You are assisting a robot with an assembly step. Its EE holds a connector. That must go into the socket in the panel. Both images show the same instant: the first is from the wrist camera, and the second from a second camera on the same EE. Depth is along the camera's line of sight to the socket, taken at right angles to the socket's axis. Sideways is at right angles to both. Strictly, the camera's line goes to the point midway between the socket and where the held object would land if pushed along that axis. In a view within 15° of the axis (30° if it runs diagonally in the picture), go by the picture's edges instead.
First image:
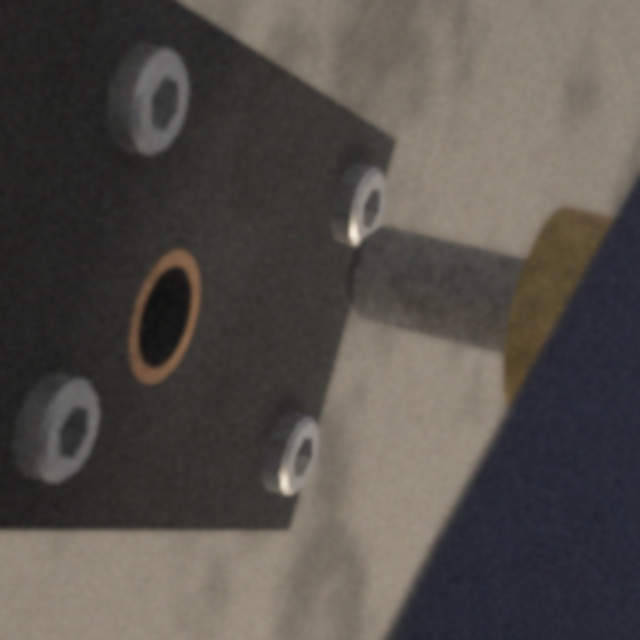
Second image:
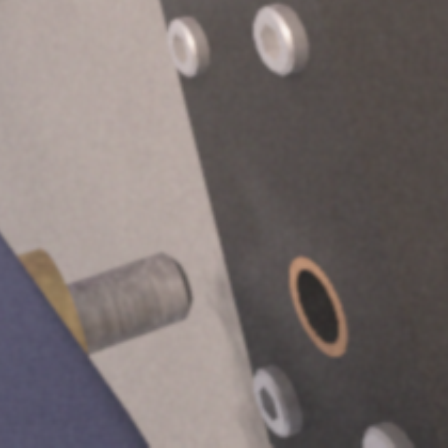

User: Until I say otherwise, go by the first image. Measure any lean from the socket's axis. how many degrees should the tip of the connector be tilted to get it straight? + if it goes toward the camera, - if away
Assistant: +2°
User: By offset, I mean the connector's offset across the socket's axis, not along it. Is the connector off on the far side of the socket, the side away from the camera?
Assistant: Yes
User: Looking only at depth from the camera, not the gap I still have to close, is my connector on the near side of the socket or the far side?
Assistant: It's on the far side.
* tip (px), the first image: [361, 269]
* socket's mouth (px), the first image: [165, 317]
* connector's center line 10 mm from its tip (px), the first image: [527, 309]
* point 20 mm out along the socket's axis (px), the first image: [504, 408]
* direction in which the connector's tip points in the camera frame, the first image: [-0.95, -0.23, 0.21]
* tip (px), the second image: [181, 282]
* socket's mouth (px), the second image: [317, 306]
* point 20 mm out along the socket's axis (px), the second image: [93, 381]
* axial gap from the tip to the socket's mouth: 9 mm
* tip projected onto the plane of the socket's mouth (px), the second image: [272, 253]
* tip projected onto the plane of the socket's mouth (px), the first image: [216, 231]
